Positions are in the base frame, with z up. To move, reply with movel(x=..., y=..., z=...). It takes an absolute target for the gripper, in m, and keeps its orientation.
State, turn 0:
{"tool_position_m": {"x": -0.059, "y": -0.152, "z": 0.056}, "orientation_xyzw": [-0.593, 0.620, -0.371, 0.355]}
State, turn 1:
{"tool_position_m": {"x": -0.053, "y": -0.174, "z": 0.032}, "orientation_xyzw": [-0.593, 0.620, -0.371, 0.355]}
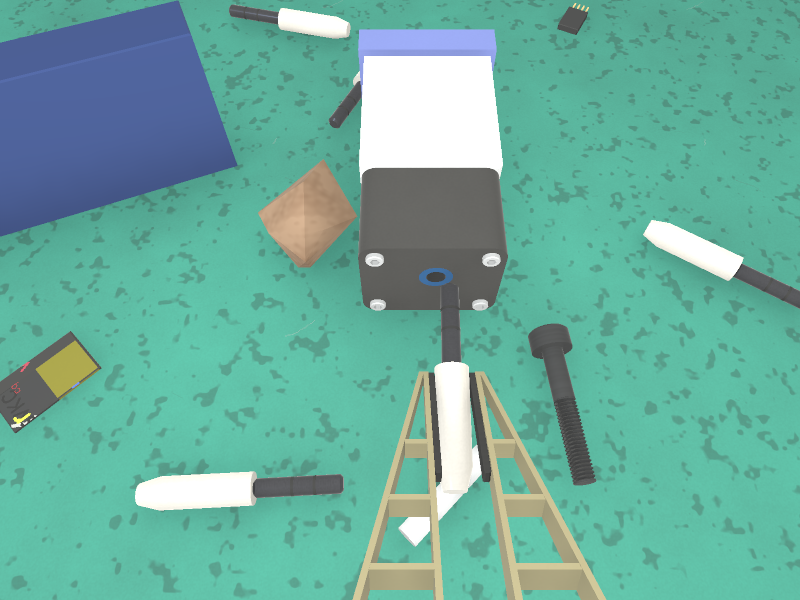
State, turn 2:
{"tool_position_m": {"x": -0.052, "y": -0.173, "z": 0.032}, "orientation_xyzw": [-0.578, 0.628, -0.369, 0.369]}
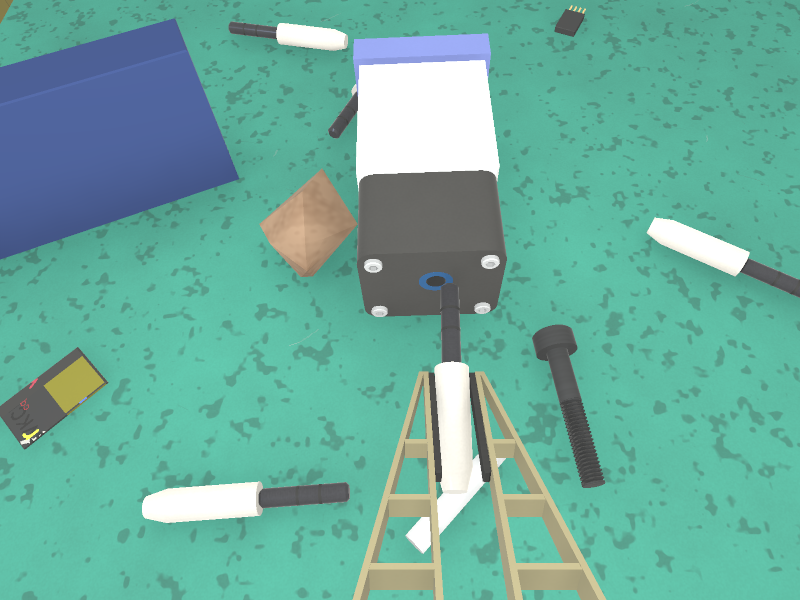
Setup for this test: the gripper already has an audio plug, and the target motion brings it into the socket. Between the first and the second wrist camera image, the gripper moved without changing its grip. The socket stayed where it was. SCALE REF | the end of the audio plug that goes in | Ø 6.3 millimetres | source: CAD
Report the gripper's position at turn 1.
{"x": -0.053, "y": -0.174, "z": 0.032}
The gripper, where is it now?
{"x": -0.052, "y": -0.173, "z": 0.032}
